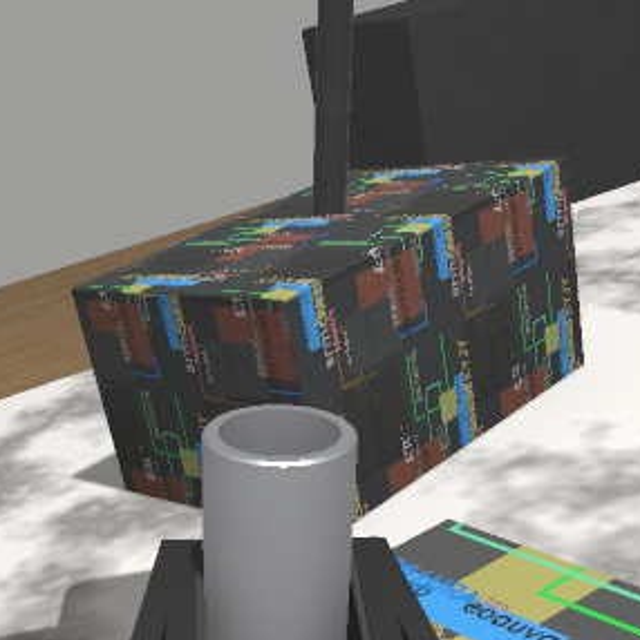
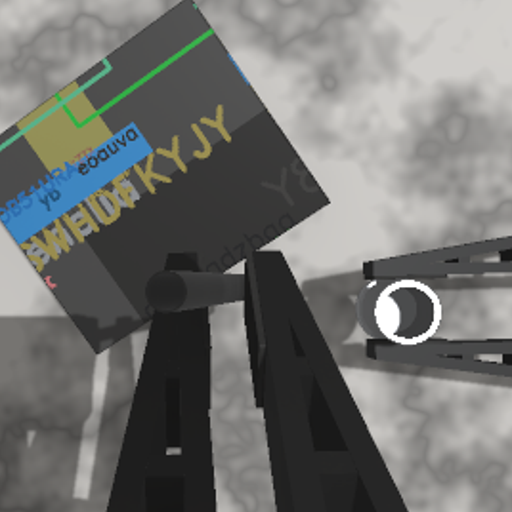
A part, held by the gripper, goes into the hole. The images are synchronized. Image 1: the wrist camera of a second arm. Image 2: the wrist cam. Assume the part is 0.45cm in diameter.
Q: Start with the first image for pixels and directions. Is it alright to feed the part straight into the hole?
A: No. Swing the part's rear end 6.8° closer to the camera, pivoting on its tip. Shift the part 5 mm left and 34 mm closer to the camera. Then guide it straight in.
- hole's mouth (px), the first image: (279, 431)
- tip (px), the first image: (328, 213)
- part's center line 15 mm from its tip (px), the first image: (332, 95)
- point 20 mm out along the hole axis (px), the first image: (283, 262)
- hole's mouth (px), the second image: (408, 312)
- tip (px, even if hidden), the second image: (288, 284)
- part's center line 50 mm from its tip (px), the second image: (268, 286)
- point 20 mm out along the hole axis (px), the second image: (420, 315)
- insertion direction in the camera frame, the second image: [0.12, 0.02, 0.99]
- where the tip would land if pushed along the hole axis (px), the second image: (285, 284)
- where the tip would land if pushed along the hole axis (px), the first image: (323, 341)

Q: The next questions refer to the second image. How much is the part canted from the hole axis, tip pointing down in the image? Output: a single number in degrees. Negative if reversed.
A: 0.2

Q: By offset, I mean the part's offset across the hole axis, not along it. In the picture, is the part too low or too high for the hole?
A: It's too high in the picture.

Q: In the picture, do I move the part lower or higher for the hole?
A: Move it lower in the picture.
